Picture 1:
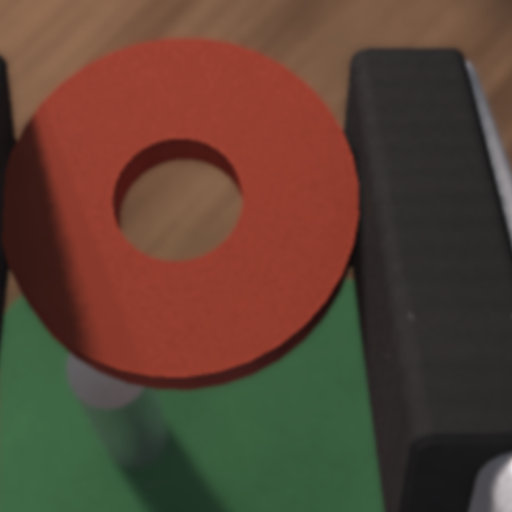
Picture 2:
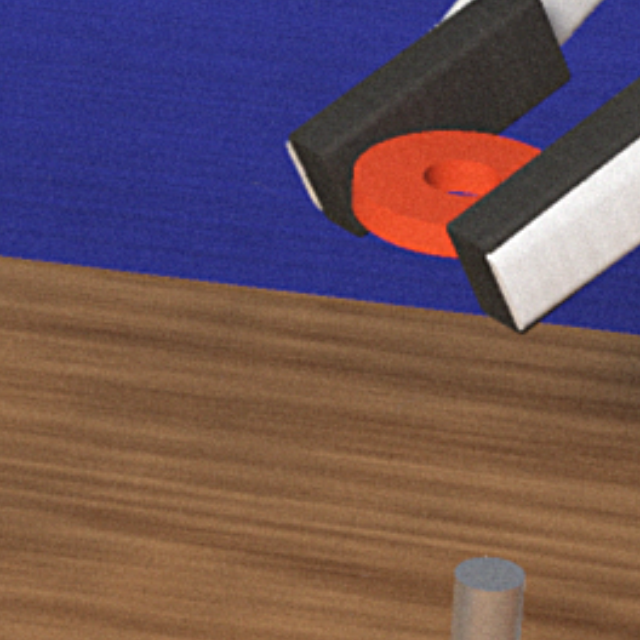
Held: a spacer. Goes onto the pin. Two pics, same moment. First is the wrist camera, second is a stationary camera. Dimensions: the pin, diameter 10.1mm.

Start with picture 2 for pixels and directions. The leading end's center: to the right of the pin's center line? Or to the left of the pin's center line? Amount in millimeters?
left, 7.8 mm
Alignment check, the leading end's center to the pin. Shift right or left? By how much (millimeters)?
right, 7.8 mm
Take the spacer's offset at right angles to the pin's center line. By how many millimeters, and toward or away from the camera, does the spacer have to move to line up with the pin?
7.3 mm toward the camera.
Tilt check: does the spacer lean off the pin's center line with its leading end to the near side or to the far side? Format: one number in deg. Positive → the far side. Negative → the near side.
+5
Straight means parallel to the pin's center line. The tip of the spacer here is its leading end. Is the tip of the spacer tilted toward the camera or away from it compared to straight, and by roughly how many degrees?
Away from the camera, 5°
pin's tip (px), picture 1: [108, 366]
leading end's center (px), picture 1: [182, 218]
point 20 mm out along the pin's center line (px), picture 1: [93, 329]
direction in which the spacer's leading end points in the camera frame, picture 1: [0.09, 0.40, 0.91]
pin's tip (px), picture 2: [490, 574]
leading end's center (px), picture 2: [460, 209]
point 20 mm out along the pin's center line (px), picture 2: [499, 449]
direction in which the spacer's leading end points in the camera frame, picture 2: [-0.07, 0.86, 0.51]
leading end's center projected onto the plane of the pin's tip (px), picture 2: [437, 545]
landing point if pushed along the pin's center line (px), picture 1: [195, 349]
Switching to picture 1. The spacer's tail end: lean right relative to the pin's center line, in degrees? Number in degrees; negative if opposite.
-4
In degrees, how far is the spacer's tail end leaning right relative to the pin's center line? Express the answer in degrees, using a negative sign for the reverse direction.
-4
